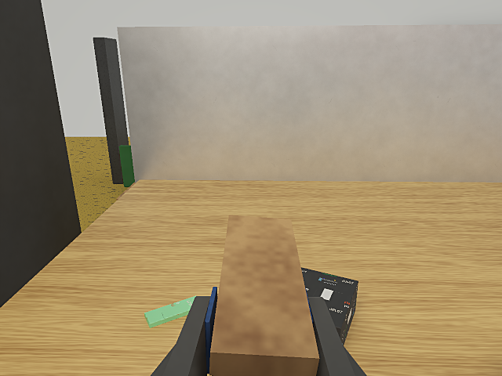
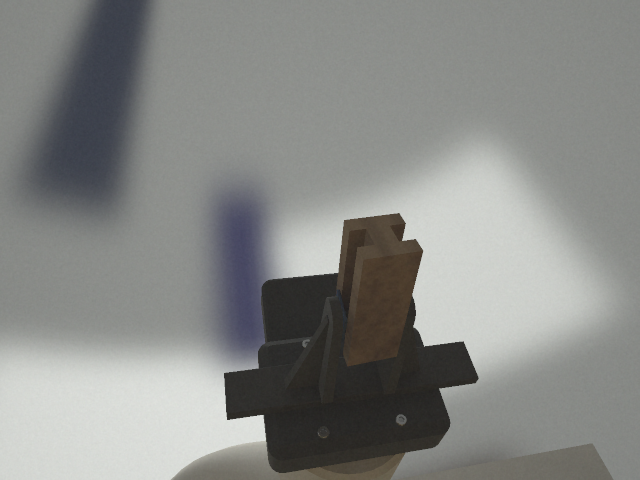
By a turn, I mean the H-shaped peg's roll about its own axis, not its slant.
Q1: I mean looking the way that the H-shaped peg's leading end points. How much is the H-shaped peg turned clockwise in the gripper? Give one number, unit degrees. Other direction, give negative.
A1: 5
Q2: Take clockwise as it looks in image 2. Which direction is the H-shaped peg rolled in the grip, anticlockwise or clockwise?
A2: Anticlockwise
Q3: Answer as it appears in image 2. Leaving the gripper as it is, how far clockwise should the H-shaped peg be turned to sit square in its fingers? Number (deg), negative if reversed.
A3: 5
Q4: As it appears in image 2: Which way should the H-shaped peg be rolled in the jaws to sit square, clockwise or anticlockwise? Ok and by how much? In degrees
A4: Clockwise, 5°
